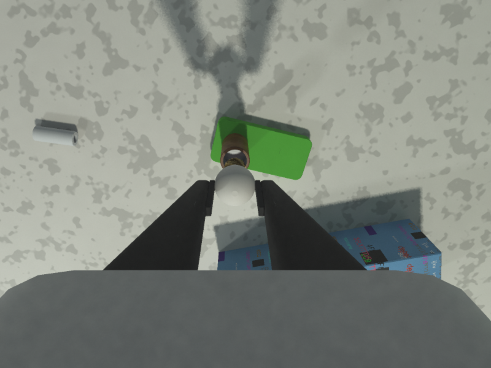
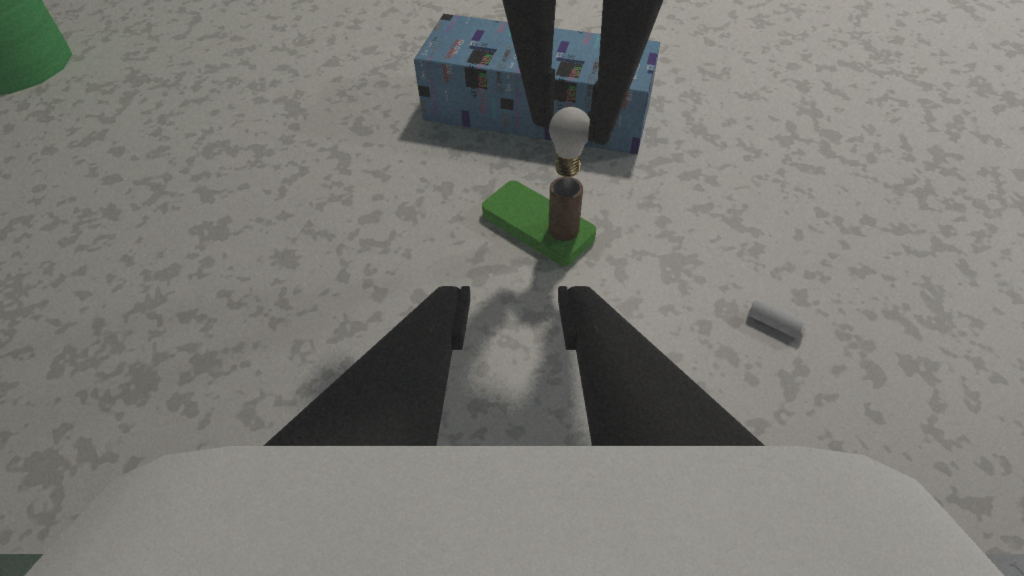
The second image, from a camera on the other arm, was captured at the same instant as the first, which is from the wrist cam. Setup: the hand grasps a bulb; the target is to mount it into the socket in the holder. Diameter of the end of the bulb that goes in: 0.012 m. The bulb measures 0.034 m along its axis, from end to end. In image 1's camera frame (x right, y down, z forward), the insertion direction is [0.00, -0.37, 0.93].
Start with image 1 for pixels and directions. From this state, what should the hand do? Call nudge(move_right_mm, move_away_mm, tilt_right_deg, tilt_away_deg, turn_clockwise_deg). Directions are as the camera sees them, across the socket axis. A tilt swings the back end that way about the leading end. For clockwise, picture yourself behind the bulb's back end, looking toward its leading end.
nudge(0.0, 0.1, 0, 0, 0)
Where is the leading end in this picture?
[234, 167]
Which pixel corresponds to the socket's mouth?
[235, 161]
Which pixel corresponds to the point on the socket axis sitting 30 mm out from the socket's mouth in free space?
[235, 180]
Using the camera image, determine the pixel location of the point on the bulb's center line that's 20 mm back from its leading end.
[234, 181]
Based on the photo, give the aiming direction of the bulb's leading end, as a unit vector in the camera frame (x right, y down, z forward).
[0.00, -0.37, 0.93]
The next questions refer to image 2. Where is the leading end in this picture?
[567, 169]
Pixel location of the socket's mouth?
[566, 187]
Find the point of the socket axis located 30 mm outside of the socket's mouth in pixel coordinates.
[569, 139]
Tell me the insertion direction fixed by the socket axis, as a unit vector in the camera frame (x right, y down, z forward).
[0.02, 0.62, 0.78]
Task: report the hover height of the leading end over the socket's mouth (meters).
0.012
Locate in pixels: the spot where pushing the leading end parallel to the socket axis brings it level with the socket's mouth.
[566, 187]
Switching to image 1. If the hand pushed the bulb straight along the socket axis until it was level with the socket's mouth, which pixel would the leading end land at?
[234, 161]
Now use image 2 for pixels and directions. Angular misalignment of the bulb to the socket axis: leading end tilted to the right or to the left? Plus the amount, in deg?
0°
